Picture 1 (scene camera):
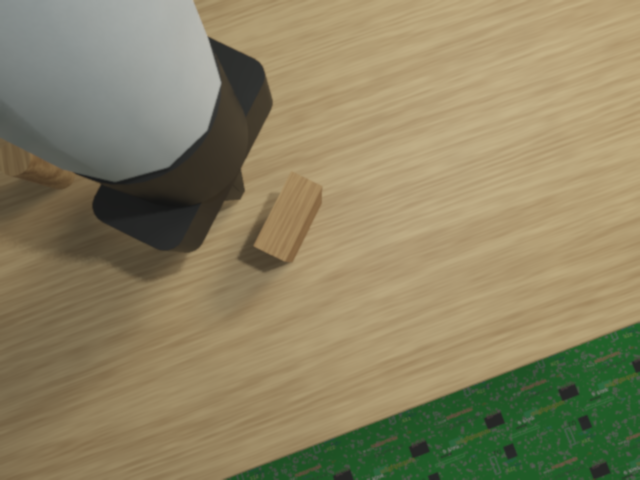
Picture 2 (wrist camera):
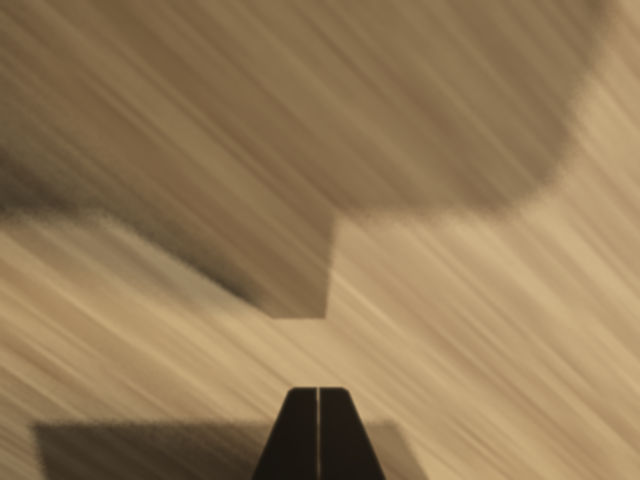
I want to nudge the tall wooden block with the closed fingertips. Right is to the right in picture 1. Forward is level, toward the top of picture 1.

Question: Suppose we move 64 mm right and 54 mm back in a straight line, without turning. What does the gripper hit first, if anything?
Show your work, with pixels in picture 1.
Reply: Path of the gripper's tip: (241, 194) to (308, 250)
Height above the table: 18 mm to 18 mm
After 42 mm, a finger hits the tall wooden block at (280, 194).
Answer: The tall wooden block
